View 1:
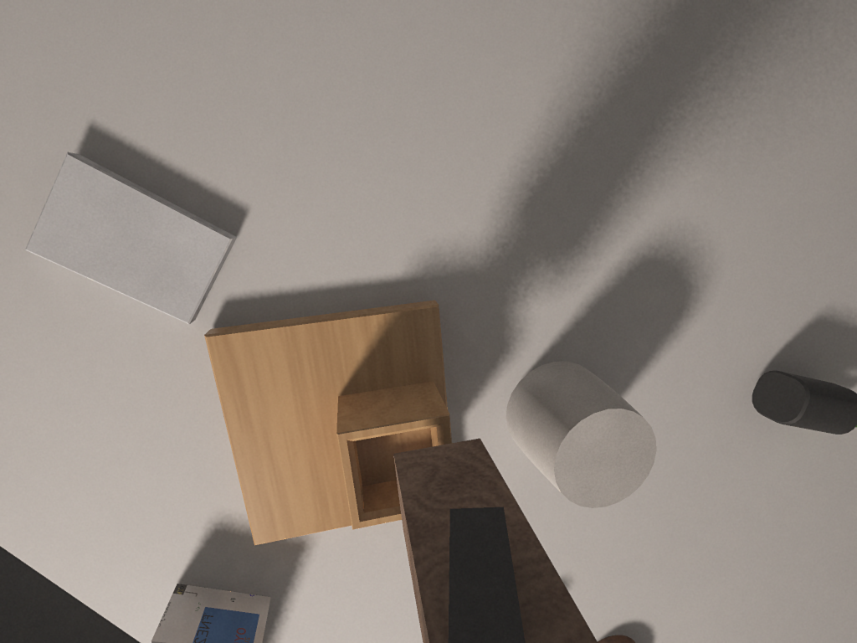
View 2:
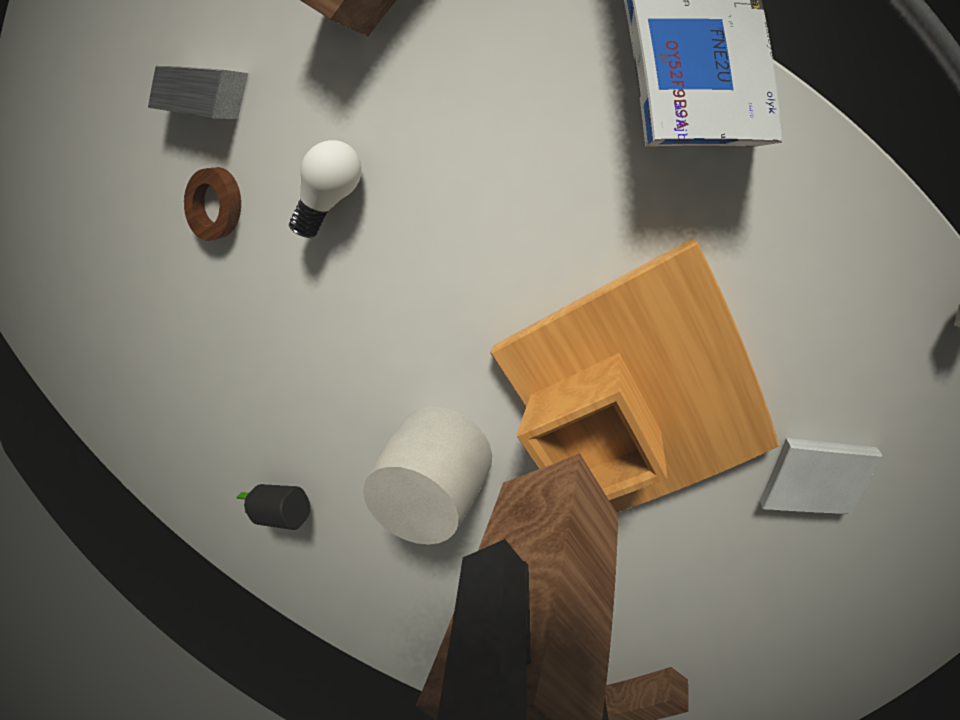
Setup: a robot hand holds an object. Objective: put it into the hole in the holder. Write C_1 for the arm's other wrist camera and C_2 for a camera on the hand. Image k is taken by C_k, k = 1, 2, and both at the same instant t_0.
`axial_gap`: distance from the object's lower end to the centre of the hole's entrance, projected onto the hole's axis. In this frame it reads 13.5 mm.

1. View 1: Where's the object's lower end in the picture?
[440, 483]
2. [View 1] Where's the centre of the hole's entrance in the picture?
[400, 473]
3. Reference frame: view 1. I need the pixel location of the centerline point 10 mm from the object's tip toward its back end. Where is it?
[447, 502]
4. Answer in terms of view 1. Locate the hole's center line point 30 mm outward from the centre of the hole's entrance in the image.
[412, 531]
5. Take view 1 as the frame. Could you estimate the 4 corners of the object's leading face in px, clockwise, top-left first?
[393, 453], [480, 437], [484, 511], [402, 528]
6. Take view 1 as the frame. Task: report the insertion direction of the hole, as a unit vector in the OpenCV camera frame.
[-0.18, -0.25, 0.95]
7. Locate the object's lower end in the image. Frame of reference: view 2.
[561, 499]
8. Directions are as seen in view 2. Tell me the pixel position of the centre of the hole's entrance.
[593, 458]
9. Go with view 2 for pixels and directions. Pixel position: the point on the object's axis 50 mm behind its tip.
[536, 620]
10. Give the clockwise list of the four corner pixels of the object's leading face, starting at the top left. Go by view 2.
[503, 482], [579, 453], [618, 515], [545, 538]
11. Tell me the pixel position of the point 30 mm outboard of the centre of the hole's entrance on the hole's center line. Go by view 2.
[587, 516]
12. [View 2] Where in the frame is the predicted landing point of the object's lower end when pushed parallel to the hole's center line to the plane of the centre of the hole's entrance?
[565, 475]
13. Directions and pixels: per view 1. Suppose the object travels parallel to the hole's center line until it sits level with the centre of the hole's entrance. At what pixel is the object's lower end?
[433, 461]
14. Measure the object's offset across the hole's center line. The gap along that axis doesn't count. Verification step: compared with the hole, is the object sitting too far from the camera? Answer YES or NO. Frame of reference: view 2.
YES
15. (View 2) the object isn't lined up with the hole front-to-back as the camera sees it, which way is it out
back, away from the camera
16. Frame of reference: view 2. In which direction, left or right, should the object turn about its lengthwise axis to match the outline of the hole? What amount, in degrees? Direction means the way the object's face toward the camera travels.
0°
